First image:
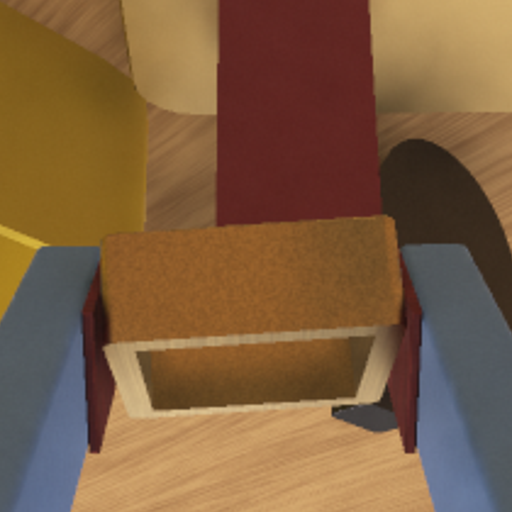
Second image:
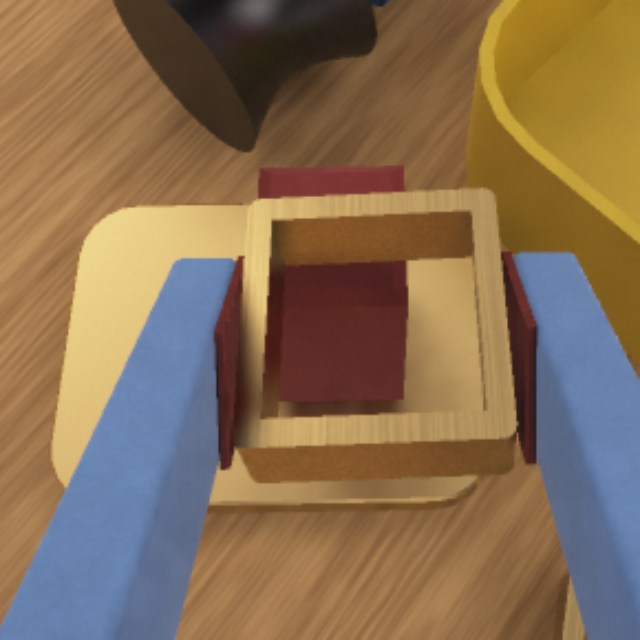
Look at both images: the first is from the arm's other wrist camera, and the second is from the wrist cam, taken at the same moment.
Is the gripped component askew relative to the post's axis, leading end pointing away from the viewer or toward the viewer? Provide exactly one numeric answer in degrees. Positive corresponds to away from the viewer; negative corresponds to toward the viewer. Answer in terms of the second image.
-6
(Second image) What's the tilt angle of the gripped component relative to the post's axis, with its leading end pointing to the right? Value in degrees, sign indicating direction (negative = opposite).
+4
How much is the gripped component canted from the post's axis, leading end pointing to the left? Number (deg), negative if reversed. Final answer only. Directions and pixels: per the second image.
-4
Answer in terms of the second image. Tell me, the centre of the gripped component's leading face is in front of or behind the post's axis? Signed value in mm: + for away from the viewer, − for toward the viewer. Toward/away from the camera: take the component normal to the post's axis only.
-20.1
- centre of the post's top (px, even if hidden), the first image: [297, 305]
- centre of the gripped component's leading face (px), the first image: [247, 276]
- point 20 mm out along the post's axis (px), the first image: [300, 444]
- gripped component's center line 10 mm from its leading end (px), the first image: [253, 355]
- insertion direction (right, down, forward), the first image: [0.01, -0.89, 0.45]
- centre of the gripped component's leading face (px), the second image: [379, 351]
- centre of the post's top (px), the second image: [330, 228]
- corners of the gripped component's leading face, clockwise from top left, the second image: [263, 246], [493, 235], [515, 474], [248, 484]
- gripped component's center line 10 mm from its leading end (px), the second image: [373, 317]
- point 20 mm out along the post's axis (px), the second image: [324, 164]
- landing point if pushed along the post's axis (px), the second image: [379, 364]
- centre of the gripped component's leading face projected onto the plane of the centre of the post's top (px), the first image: [247, 237]
